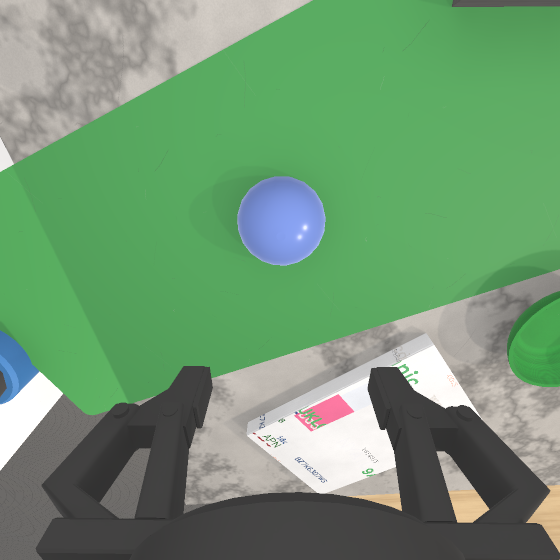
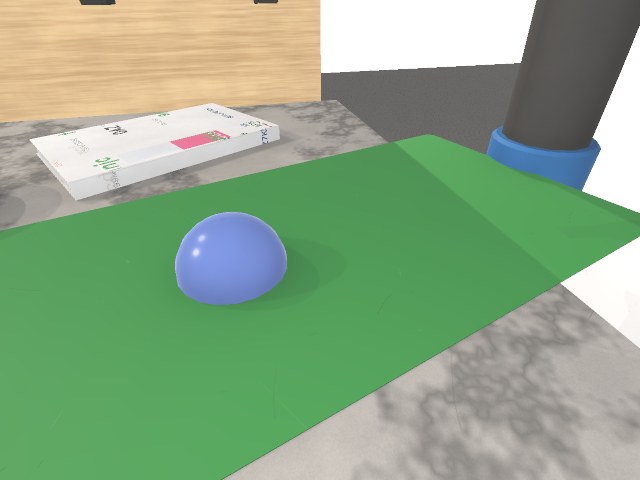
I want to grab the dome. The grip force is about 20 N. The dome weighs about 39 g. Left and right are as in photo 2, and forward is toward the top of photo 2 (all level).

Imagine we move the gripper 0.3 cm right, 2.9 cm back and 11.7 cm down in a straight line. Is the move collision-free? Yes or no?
No
